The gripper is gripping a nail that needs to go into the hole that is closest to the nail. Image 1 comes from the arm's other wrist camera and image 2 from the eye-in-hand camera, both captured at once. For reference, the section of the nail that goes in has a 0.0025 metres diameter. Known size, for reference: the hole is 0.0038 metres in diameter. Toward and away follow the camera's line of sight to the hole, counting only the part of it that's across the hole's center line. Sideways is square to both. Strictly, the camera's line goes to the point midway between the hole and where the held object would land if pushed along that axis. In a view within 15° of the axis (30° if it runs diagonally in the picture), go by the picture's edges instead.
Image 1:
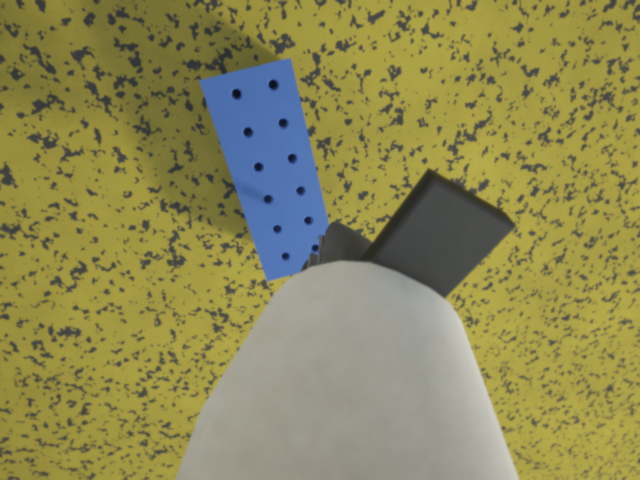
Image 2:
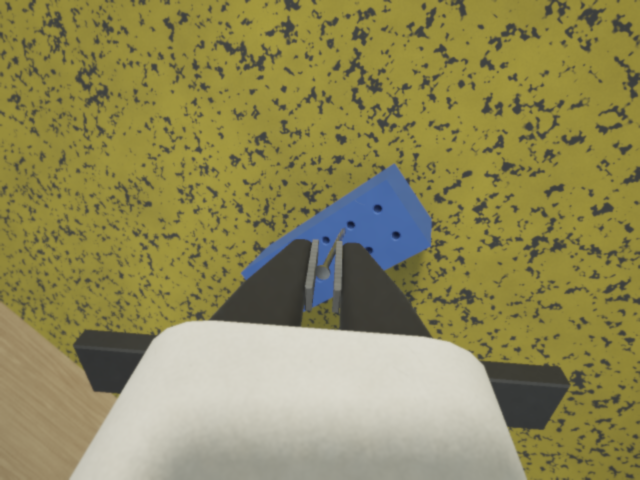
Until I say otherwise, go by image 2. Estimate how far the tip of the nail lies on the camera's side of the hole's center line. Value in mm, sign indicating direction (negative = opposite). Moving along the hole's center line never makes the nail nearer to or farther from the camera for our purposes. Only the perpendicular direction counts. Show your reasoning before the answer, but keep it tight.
Image 2: tip at [345, 227], hole at [350, 225]
Image 1: tip at [319, 234], hole at [308, 220]
Let g be the gap along the axis, d the offset away from image 2's camera, and s the offset to the right in image 2
s ≈ -1.6 mm
In image 2 it looks 1.9 mm out along the axis: 0.39 g + 0.92 d + 0.01 s = 1.9
In image 1 it looks 7.6 mm out along the axis: 0.38 g - 0.86 d + 0.32 s = 7.6
Solving: g = 13.3 mm, d = -3.6 mm
Answer: +3.6
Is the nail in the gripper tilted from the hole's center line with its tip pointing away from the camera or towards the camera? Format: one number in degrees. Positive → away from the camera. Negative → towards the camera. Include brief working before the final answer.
Tip at [345, 227]
30 mm back along its center line: [327, 262]
If it were straight, that would be at [327, 255]
The difference has a component of 5.8 px away from the camera
At about 2.4 px/mm, that's 5.8 / 2.4 = 2.4 mm
Its rear end leans asin(2.4 / 30) = 5° that way, so its tip points towards the camera
Answer: -5
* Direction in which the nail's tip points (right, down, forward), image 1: [-0.08, -0.38, 0.92]
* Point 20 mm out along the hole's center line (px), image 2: [341, 241]
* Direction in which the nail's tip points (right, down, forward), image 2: [0.27, -0.45, 0.85]
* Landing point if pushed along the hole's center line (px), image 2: [351, 217]
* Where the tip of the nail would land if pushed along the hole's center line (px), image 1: [315, 223]
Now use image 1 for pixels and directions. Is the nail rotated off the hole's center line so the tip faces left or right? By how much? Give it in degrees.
Hard to tell from this view: probably between 7° left and 29° right. I'd look again from closer, or from another side.
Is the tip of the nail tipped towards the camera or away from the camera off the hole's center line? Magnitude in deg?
Unclear from this view: probably between 10° towards and 29° away. I'd look again from closer, or from another side.
